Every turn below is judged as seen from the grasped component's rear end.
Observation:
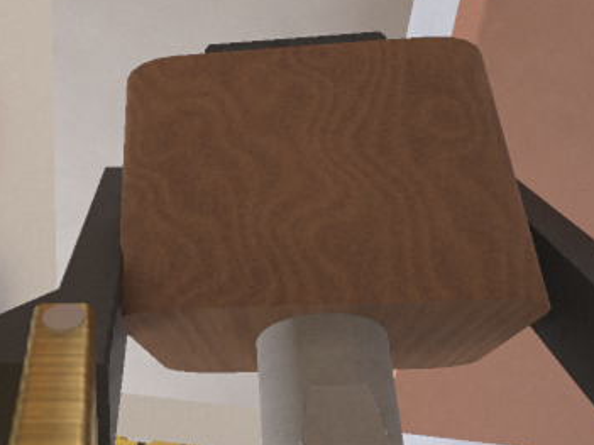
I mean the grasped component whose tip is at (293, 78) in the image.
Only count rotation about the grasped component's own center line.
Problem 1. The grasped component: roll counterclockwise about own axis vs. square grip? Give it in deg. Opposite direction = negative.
8
